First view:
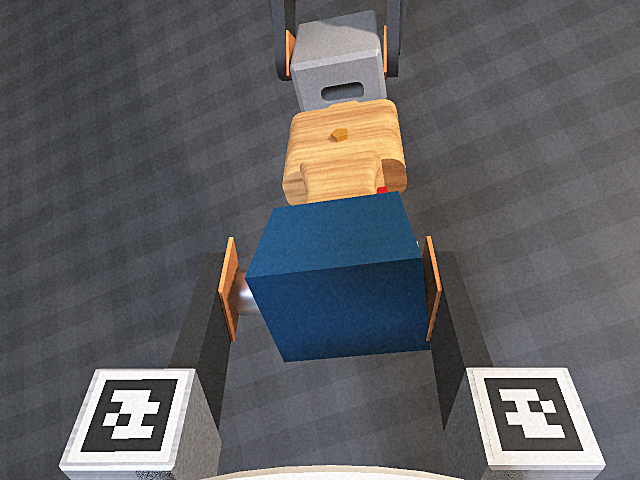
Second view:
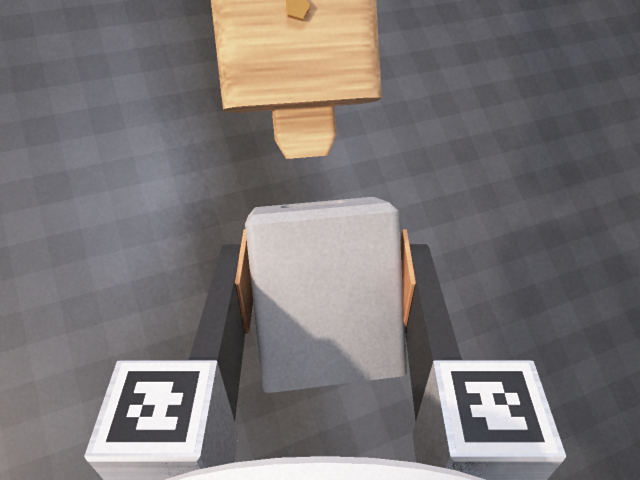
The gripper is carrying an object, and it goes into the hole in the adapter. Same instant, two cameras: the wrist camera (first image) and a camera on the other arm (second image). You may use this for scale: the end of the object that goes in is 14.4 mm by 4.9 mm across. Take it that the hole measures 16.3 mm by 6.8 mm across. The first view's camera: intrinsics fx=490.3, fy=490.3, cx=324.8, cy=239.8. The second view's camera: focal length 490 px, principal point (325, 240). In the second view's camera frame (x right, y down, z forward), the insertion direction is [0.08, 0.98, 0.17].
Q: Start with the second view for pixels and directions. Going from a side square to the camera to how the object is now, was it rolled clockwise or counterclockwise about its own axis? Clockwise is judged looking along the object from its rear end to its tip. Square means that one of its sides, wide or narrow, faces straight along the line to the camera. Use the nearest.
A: counterclockwise
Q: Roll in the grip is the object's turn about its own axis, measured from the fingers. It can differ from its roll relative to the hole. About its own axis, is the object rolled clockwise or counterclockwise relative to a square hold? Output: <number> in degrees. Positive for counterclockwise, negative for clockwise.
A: 11
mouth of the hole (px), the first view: (342, 92)
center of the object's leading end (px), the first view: (344, 106)
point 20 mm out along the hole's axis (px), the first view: (342, 120)
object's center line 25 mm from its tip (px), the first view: (344, 145)
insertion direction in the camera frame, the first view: [0.03, -0.70, 0.72]
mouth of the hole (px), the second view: (314, 204)
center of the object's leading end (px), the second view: (307, 157)
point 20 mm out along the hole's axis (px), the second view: (307, 119)
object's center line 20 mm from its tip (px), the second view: (299, 68)
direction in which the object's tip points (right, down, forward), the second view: [0.08, 0.98, 0.17]
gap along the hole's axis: 11.3 mm
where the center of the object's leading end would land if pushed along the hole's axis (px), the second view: (311, 204)
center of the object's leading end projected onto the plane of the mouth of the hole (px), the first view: (344, 91)
